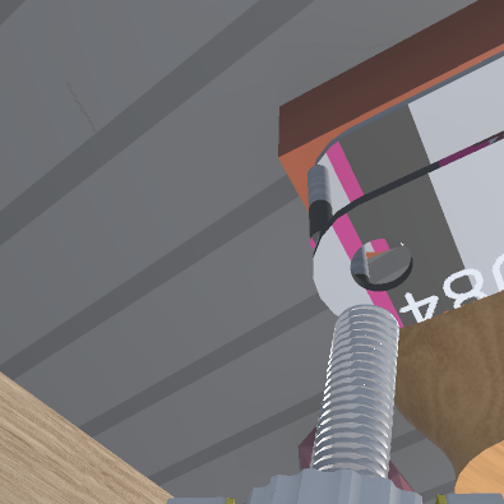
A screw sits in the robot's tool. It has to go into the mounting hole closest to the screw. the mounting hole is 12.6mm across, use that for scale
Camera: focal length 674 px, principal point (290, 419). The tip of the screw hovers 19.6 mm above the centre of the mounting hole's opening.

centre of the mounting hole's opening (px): (381, 265)
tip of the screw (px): (367, 327)
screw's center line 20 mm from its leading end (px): (356, 409)
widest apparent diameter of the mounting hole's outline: 63 px
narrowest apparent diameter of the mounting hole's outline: 52 px
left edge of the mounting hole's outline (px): (350, 271)
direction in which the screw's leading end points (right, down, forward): [0.16, -0.75, 0.65]
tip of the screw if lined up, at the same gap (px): (391, 327)
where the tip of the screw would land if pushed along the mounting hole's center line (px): (359, 265)
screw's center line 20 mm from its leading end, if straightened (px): (377, 407)
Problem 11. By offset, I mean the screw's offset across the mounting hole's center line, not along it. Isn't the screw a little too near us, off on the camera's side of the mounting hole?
Yes
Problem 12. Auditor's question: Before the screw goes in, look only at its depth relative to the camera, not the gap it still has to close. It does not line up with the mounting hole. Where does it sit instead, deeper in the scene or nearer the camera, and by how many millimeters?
Nearer the camera, 1 mm
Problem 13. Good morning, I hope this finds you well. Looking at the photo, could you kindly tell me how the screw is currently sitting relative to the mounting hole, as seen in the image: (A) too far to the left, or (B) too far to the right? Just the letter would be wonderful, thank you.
A
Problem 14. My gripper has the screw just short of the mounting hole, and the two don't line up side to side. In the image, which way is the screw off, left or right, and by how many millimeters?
Left, 4 mm
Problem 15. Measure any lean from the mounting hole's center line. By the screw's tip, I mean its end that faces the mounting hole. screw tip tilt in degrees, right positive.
9
